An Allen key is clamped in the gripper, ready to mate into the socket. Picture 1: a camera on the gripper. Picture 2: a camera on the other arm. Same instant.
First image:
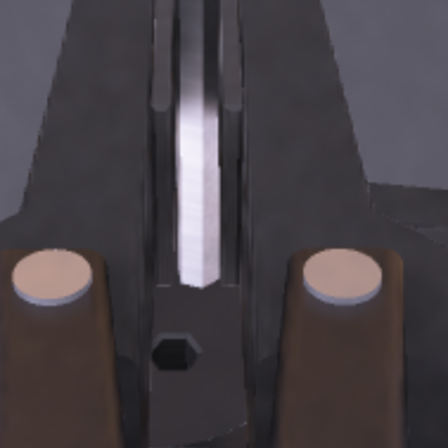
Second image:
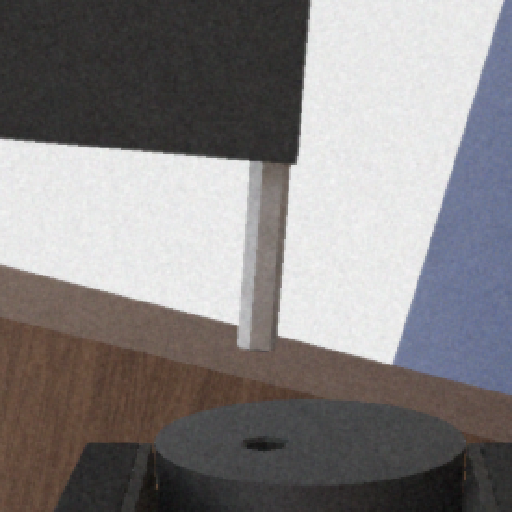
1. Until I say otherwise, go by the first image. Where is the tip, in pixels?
[198, 276]
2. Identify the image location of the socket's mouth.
[173, 351]
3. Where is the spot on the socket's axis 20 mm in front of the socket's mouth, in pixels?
[170, 208]
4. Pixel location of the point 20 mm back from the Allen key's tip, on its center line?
[198, 108]
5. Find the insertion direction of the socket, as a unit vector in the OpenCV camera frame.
[0.00, 0.81, 0.59]
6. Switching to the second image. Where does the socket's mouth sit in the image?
[265, 443]
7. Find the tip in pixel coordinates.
[257, 348]
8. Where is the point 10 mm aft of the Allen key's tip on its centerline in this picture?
[263, 255]
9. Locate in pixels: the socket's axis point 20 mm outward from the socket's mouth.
[262, 265]
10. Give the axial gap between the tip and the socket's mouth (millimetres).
12
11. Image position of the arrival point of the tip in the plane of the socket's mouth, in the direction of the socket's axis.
[258, 450]
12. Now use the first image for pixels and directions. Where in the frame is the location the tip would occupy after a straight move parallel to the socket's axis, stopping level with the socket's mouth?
[199, 355]
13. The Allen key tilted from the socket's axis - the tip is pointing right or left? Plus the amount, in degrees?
0°
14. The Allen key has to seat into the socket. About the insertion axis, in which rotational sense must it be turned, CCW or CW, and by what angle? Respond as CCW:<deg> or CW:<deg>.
CCW:20
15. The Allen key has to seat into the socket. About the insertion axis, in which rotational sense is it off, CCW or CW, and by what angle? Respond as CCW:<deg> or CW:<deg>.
CW:20
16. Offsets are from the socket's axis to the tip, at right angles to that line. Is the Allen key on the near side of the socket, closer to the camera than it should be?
Yes
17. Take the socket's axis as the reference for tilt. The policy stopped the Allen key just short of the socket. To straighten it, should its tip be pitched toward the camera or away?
Its tip should be pitched away from the camera.
